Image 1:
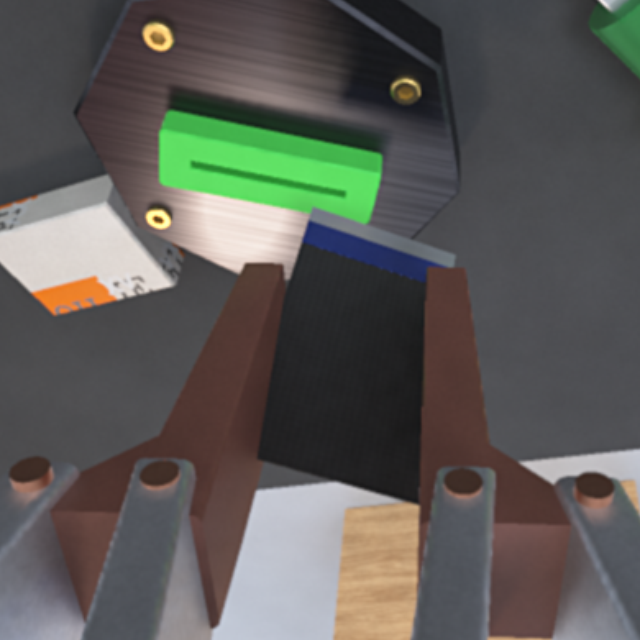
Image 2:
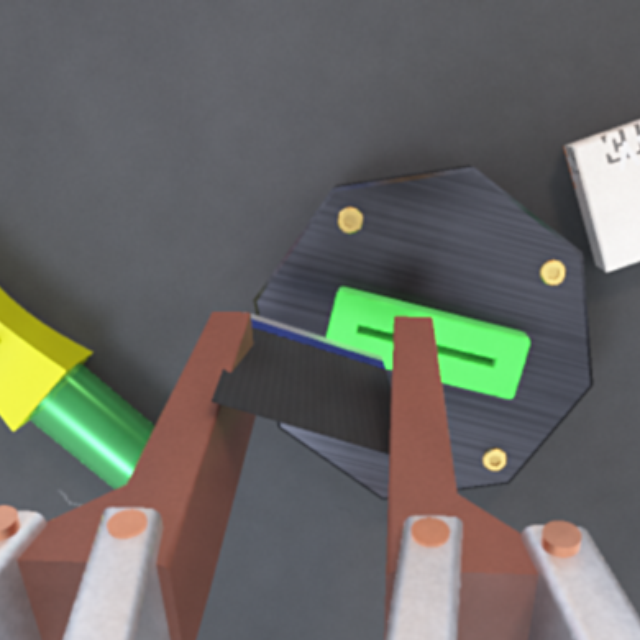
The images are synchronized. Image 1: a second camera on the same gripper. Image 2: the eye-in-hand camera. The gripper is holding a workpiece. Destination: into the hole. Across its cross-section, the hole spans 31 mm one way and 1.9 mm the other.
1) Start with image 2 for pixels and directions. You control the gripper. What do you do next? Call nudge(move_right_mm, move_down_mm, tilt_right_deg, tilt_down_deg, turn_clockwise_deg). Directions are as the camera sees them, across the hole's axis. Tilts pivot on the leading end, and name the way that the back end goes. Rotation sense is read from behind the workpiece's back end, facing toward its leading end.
nudge(23.6, 4.6, -6, -1, -5)
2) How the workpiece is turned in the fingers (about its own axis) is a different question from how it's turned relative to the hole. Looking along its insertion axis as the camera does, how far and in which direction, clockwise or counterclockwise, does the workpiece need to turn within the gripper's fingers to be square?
It needs to turn 18° counterclockwise in the fingers.
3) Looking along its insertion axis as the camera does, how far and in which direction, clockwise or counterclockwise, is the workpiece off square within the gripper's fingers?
It's 18° clockwise off square in the fingers.
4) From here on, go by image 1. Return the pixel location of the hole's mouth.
(269, 180)
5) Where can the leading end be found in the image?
(384, 232)
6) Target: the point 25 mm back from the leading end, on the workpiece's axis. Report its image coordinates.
(363, 326)
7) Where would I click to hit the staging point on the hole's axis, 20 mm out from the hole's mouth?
(254, 250)
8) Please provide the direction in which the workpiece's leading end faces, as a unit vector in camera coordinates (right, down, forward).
[0.13, -0.76, 0.64]
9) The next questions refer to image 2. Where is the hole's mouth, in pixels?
(426, 346)
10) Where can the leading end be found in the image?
(313, 335)
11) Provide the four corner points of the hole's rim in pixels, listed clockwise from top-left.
(358, 324), (496, 359), (494, 367), (356, 333)
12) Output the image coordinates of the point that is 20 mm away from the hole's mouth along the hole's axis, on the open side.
(429, 370)
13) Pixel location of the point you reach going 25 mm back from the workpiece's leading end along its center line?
(313, 369)
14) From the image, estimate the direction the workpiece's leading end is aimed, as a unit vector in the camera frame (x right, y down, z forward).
[-0.08, -0.30, 0.95]
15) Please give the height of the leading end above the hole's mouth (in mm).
9.8
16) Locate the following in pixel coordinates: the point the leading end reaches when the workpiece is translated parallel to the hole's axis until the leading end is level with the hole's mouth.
(318, 325)
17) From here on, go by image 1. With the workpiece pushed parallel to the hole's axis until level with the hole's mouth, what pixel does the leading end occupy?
(387, 198)
